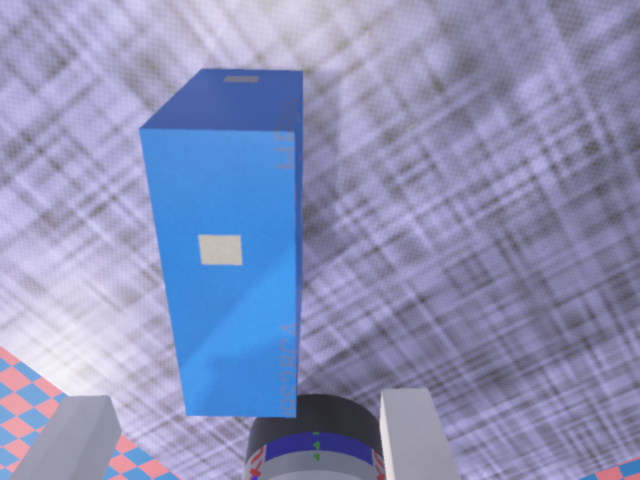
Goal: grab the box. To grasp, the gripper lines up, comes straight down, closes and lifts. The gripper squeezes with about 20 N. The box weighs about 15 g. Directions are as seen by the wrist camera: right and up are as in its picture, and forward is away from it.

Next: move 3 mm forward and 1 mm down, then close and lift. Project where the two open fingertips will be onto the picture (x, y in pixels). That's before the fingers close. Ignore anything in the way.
[119, 415] and [376, 409]

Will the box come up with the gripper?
Yes
